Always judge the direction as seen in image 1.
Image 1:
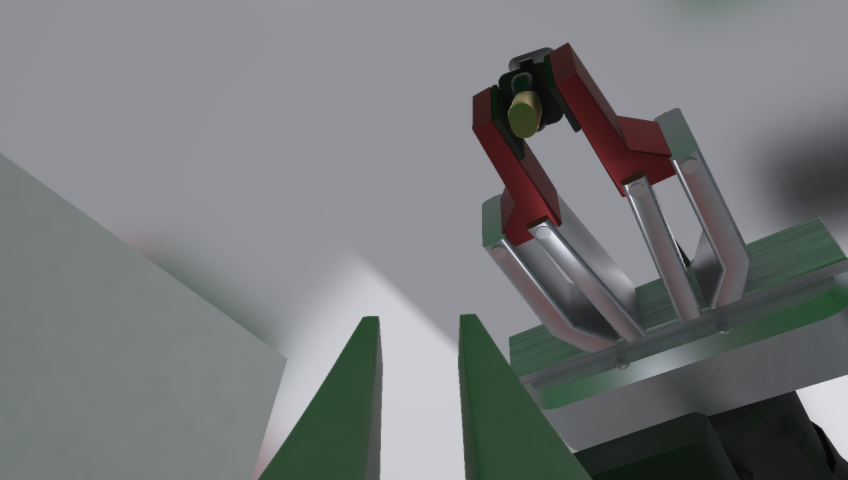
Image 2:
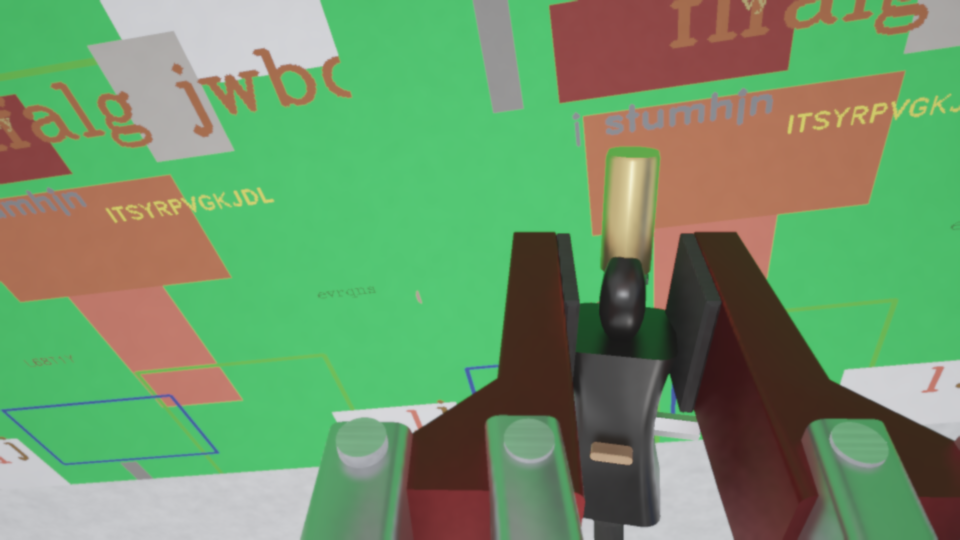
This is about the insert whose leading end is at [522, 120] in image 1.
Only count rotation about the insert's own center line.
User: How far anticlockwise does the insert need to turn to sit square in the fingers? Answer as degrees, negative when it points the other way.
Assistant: 12
